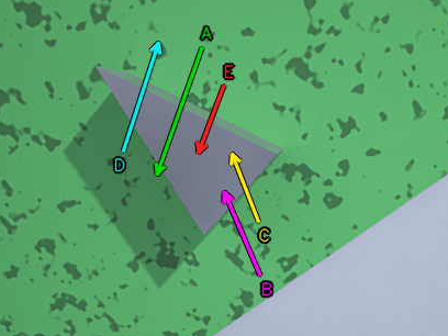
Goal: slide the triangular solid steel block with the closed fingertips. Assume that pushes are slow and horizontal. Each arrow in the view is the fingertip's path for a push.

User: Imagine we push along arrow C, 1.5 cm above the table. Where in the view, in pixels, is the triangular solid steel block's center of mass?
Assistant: [203, 152]

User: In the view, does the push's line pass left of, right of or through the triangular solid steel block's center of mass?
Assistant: Right of it

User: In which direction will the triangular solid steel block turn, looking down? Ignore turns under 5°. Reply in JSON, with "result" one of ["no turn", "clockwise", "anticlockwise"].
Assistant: {"result": "anticlockwise"}
